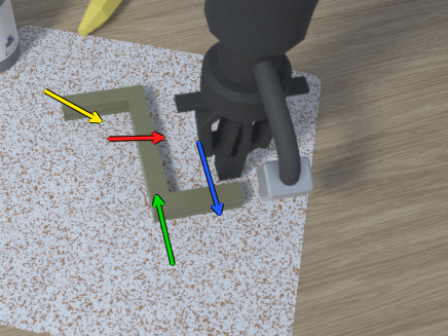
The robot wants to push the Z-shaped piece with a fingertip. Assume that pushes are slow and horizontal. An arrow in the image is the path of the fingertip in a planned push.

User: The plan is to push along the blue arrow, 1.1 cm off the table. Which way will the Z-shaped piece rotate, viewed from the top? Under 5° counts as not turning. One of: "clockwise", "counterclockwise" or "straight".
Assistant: clockwise

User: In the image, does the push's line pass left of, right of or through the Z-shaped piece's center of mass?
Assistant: Right of it

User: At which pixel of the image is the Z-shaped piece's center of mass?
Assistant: (147, 149)
